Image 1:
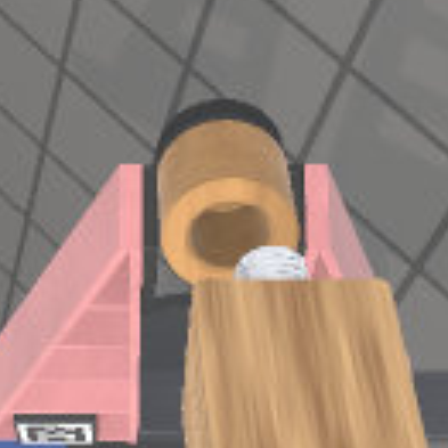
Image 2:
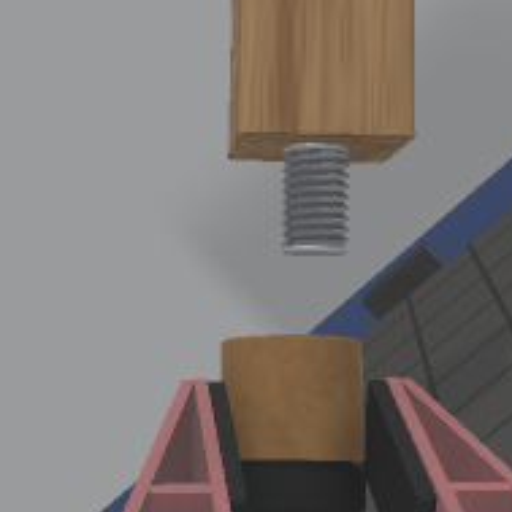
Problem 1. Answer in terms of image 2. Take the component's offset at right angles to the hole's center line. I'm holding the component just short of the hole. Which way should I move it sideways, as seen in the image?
Left.

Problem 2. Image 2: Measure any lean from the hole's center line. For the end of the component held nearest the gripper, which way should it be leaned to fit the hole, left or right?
left

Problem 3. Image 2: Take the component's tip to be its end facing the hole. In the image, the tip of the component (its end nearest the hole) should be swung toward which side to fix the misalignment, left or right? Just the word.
right

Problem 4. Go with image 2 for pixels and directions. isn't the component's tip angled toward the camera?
no

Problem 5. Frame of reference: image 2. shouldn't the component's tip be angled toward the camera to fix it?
yes

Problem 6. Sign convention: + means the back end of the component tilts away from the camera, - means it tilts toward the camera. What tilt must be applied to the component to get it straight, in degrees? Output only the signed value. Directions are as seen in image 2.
+5

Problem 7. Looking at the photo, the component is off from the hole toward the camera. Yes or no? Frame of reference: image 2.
No

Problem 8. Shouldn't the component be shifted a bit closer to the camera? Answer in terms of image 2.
Yes

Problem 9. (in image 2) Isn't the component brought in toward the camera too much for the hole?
No
